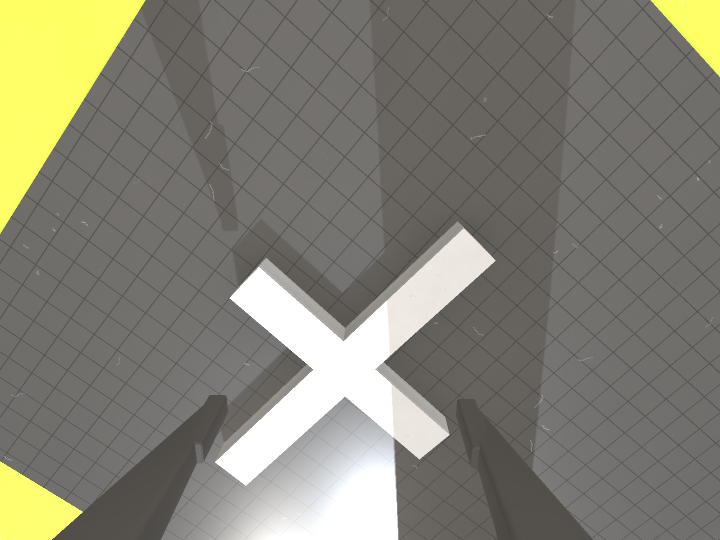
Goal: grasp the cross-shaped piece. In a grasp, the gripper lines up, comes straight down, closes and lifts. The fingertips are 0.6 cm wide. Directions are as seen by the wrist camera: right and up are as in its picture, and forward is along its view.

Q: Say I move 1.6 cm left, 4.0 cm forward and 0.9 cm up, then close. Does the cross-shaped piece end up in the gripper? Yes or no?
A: Yes
